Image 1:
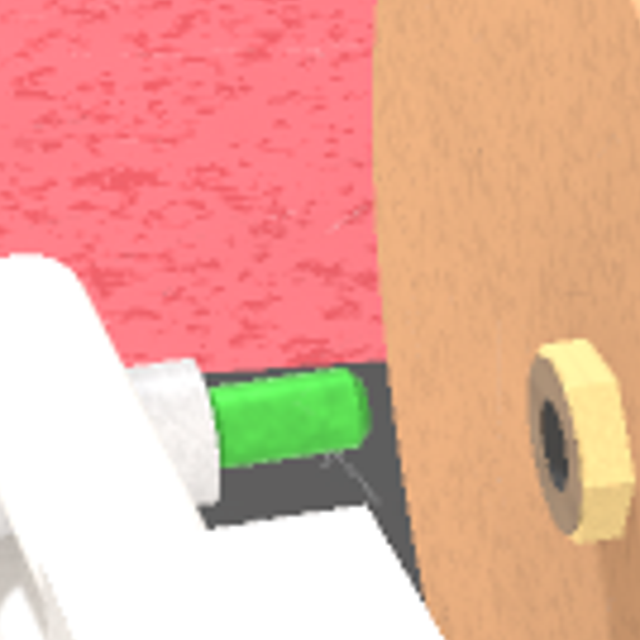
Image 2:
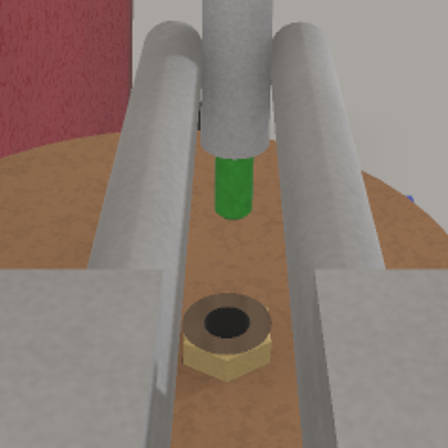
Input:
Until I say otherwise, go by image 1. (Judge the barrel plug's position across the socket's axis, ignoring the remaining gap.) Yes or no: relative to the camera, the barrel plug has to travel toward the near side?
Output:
Yes
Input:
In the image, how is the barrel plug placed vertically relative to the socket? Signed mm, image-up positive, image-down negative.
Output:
+4.6 mm
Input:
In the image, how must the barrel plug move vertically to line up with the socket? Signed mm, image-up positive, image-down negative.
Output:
-4.6 mm
